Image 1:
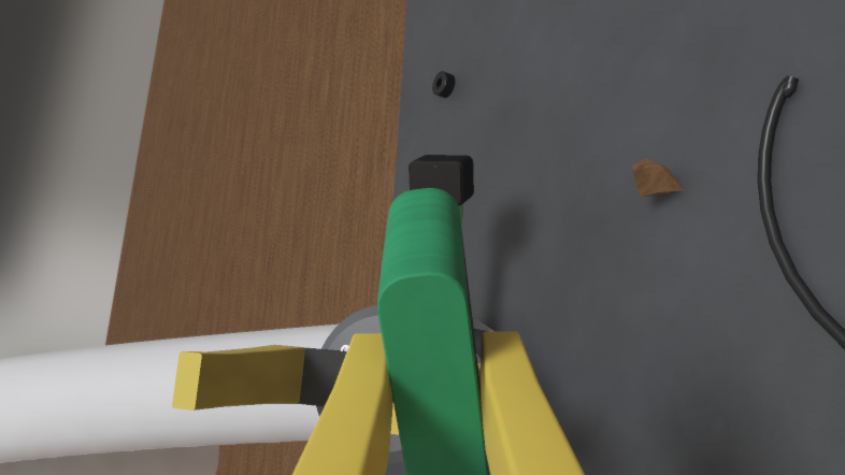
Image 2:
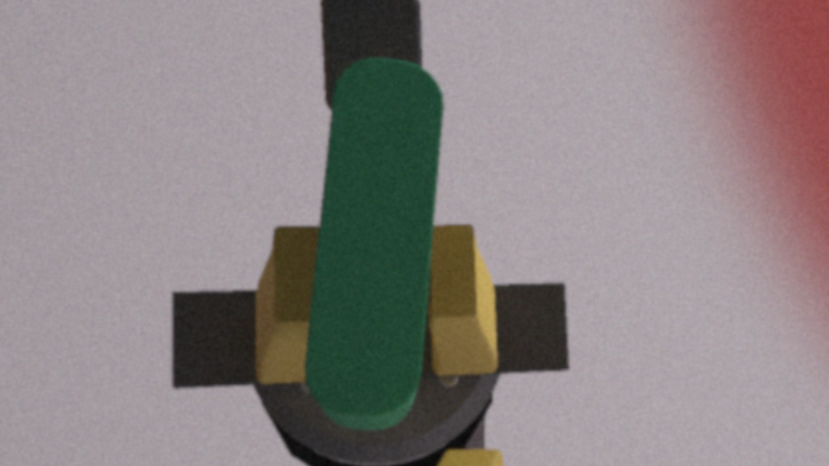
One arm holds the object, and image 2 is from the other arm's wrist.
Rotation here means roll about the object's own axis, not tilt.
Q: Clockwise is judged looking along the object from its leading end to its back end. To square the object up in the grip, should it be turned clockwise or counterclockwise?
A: Counterclockwise
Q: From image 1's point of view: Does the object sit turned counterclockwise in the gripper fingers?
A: Yes
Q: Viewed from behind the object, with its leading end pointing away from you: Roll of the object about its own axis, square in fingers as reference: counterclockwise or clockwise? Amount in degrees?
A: 6 deg counterclockwise
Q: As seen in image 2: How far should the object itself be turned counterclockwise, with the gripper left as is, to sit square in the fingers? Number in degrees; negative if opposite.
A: +6
